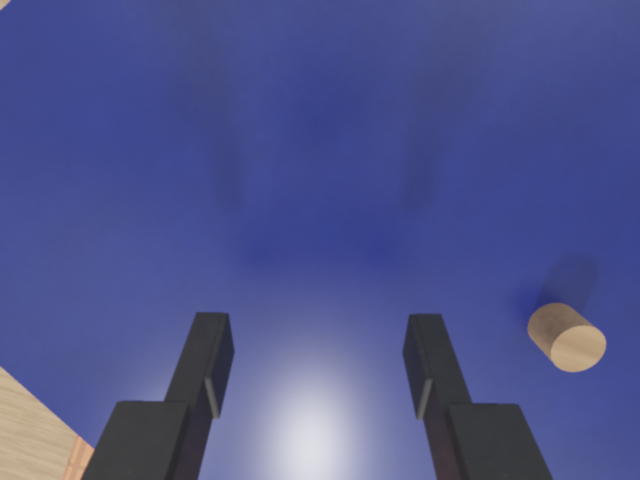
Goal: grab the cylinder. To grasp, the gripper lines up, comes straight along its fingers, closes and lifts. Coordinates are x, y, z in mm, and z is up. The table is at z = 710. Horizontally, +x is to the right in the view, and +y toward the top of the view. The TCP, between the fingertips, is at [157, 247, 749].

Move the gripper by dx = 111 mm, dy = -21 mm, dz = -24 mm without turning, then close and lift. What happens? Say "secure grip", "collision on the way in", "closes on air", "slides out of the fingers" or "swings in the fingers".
secure grip

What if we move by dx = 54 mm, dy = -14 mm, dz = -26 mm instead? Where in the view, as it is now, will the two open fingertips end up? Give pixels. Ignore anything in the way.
[370, 328] and [515, 329]

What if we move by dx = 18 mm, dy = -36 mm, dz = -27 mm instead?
[288, 367] and [426, 368]

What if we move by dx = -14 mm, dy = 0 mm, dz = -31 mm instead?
[215, 293] and [358, 294]
